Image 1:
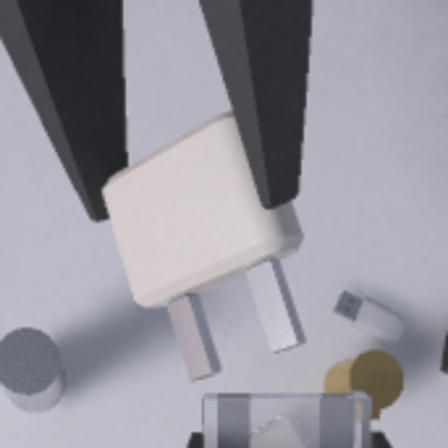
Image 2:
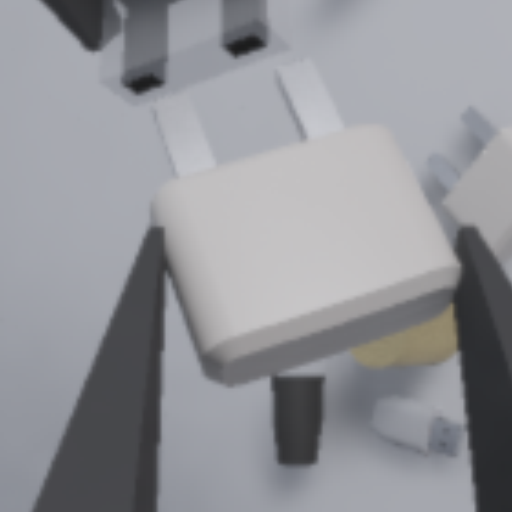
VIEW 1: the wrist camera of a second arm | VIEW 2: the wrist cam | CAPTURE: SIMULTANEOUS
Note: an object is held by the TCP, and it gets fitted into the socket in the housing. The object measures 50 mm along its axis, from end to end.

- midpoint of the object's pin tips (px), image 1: (246, 363)
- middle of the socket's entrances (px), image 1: (285, 395)
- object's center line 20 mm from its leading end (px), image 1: (218, 274)
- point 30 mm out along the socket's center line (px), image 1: (285, 254)
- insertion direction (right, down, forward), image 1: [0.00, 1.00, -0.05]
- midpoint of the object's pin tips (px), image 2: (231, 84)
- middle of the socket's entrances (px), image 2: (192, 66)
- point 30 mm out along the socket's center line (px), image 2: (191, 219)
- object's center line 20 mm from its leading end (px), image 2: (271, 178)
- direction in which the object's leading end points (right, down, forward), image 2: [-0.33, -0.70, 0.63]
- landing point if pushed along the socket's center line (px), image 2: (230, 50)
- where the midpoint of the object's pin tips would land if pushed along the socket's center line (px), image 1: (246, 396)
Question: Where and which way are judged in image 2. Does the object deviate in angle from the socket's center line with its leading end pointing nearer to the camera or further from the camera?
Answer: further
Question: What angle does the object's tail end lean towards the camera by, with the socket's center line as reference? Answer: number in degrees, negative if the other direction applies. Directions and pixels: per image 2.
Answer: +5
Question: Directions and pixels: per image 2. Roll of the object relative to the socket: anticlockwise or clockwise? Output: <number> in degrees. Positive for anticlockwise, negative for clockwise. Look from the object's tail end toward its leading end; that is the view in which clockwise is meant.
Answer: -34
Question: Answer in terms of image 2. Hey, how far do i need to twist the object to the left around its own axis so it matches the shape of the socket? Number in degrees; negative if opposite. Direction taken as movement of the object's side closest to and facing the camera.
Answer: +34
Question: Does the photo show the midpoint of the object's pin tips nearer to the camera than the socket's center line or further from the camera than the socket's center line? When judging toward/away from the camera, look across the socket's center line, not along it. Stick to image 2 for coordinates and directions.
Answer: nearer
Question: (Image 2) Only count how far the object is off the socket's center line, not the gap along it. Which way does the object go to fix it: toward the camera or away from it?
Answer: Away from the camera, 4.9 mm.
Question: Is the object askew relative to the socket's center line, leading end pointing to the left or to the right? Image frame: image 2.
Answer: left
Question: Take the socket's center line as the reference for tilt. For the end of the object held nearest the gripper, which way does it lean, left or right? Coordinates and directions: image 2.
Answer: right
